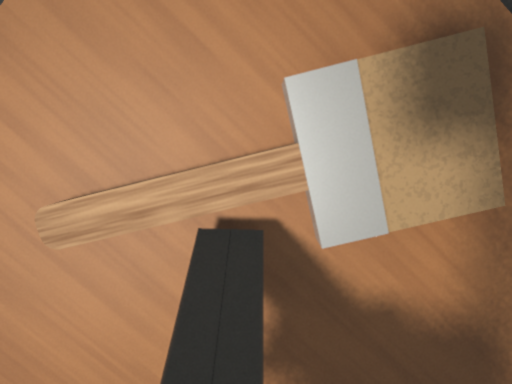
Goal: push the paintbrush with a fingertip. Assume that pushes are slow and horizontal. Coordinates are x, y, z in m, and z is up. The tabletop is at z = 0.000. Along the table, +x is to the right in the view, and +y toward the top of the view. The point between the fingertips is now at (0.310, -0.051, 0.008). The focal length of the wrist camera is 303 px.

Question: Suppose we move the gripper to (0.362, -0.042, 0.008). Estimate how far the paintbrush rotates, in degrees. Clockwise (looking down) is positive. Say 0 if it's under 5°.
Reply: -17
